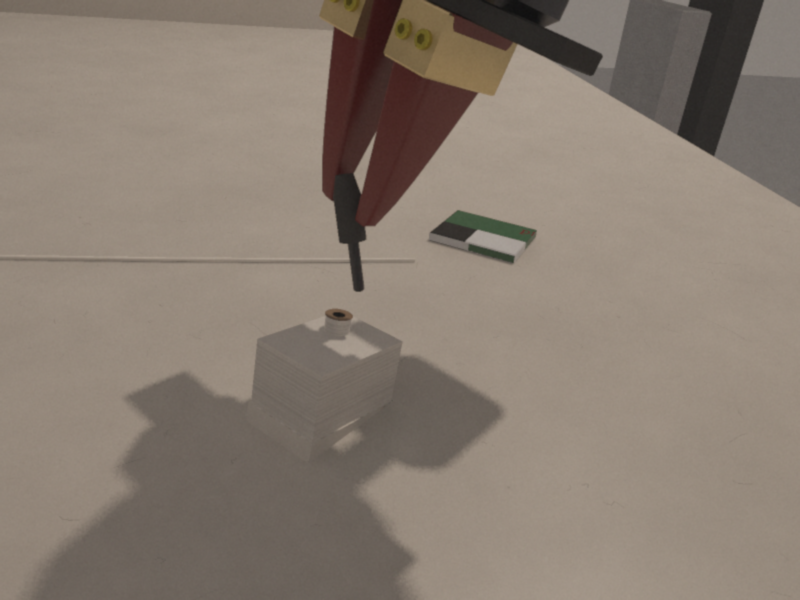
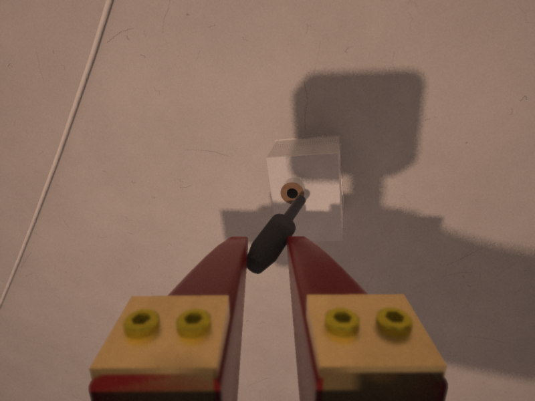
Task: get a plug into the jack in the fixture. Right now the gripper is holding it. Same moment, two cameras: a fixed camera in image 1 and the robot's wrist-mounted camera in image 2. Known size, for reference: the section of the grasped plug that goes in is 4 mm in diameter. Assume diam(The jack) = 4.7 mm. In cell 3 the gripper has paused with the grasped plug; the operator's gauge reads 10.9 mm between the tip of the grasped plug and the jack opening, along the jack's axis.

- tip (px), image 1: (359, 290)
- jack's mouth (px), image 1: (338, 314)
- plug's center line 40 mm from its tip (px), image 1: (344, 175)
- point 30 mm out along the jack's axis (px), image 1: (350, 235)
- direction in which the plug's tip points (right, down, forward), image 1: [0.10, 0.95, 0.30]
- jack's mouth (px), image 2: (292, 193)
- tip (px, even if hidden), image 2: (301, 198)
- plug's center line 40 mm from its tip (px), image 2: (254, 265)
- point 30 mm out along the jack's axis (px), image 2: (280, 229)
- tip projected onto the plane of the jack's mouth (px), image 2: (304, 187)
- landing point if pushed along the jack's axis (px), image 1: (354, 318)
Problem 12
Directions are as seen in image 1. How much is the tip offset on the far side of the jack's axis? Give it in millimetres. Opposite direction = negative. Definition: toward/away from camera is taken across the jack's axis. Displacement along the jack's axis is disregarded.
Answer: -1.4
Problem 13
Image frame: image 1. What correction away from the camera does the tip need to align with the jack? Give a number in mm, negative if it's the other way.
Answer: 1.4
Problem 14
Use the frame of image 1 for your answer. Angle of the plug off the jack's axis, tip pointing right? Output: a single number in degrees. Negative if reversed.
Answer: 16
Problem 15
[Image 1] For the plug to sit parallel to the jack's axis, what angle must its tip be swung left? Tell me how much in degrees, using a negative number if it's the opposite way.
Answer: 16
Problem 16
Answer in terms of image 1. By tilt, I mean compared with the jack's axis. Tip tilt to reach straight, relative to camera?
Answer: 5° away from the camera.
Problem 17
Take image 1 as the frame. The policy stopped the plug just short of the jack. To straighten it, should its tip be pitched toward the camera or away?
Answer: Its tip should be pitched away from the camera.
